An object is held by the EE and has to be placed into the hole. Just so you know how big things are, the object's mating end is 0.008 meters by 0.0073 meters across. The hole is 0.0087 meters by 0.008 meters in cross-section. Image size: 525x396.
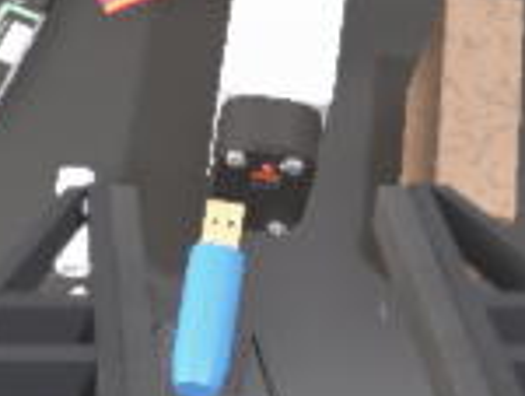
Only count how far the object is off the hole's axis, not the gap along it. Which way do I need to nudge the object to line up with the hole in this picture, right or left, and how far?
Right, 7.8 mm
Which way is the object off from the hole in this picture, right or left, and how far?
Left, 7.8 mm
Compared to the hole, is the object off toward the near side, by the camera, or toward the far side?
Toward the far side, 3.2 mm.
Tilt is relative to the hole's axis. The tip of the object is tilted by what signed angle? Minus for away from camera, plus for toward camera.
-8°
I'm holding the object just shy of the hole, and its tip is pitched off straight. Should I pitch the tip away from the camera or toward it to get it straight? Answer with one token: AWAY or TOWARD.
TOWARD
